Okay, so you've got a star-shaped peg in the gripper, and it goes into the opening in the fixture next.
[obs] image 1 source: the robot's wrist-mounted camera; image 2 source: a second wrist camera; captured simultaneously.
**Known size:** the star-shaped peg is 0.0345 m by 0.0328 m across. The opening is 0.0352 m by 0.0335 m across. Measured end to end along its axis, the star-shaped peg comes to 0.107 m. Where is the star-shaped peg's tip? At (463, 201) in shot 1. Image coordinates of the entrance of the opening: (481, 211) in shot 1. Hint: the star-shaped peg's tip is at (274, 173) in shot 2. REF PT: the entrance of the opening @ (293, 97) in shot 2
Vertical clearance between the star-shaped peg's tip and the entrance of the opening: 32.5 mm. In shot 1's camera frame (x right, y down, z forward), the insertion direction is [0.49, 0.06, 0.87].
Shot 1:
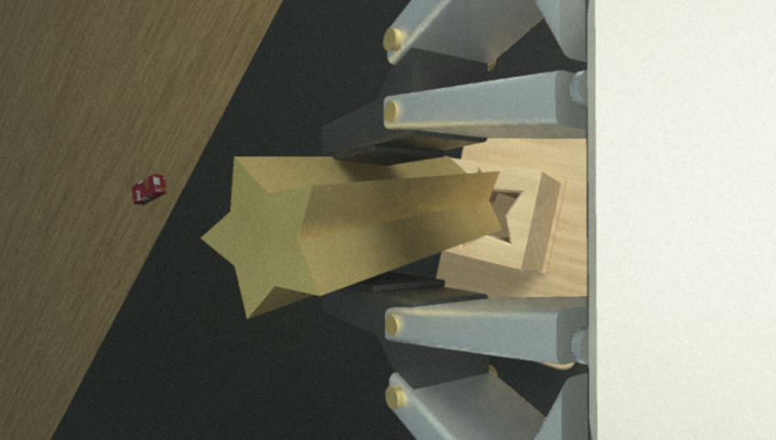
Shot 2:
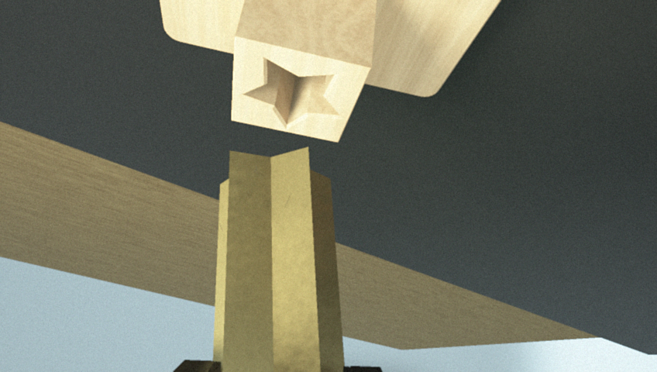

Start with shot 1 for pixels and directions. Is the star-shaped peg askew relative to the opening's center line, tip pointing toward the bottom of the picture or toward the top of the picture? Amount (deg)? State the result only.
10° up
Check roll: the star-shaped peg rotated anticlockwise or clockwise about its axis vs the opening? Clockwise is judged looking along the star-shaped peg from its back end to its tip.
anticlockwise
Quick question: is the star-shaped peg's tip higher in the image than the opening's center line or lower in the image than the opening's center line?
higher
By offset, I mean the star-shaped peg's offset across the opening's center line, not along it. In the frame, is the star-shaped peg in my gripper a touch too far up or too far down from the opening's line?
up
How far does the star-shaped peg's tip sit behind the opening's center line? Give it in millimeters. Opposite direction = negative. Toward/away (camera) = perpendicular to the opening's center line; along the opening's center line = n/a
-3.9
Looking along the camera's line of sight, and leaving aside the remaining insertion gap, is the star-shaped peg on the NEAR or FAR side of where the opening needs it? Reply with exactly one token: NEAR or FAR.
NEAR
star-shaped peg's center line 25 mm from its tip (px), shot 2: (275, 253)
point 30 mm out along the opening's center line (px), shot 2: (280, 173)
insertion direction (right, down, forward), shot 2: [0.10, -0.88, 0.46]
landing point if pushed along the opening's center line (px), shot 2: (289, 89)
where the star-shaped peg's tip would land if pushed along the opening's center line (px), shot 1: (491, 208)
